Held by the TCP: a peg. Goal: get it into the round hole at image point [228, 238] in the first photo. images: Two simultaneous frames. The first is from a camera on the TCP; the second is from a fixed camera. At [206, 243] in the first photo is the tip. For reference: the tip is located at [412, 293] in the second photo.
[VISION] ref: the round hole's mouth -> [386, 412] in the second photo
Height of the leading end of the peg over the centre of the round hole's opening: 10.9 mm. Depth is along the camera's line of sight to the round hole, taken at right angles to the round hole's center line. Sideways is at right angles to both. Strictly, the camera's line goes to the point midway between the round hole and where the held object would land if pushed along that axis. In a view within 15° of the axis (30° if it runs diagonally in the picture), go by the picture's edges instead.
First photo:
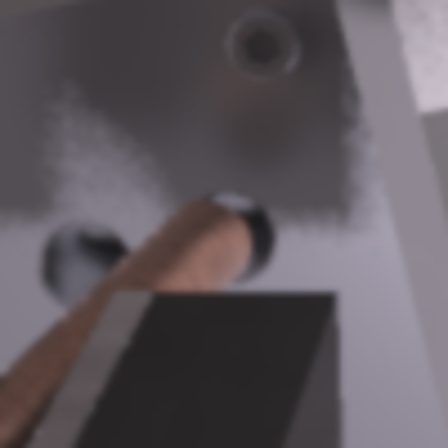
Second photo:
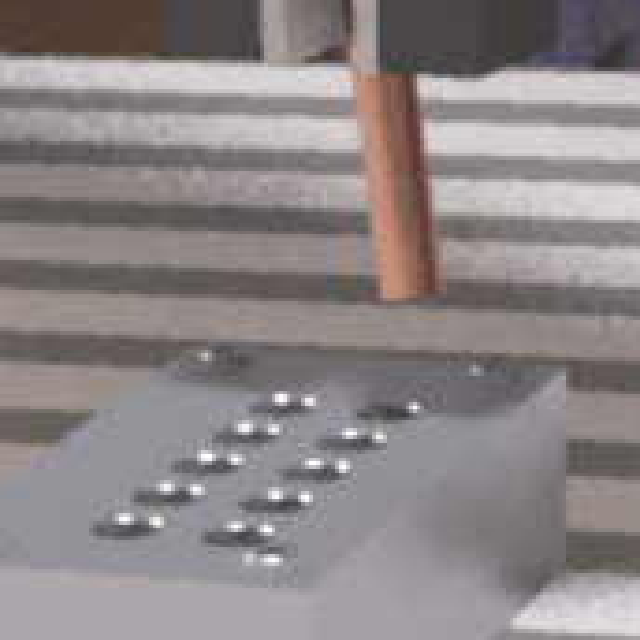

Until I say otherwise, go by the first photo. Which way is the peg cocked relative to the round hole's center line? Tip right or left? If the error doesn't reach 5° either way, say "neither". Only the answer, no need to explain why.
Right
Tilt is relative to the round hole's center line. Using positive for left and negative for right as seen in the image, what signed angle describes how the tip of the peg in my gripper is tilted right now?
-9°
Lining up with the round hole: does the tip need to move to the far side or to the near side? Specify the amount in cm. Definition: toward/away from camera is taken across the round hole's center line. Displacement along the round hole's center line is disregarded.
0.4 cm to the far side
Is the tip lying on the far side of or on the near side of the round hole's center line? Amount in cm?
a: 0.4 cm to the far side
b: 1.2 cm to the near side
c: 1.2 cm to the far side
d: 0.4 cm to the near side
d
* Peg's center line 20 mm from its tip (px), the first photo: [95, 353]
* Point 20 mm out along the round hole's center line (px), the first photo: [174, 353]
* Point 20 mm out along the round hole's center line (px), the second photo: [384, 208]
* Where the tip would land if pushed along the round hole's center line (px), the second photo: [413, 403]
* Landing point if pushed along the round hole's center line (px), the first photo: [235, 186]
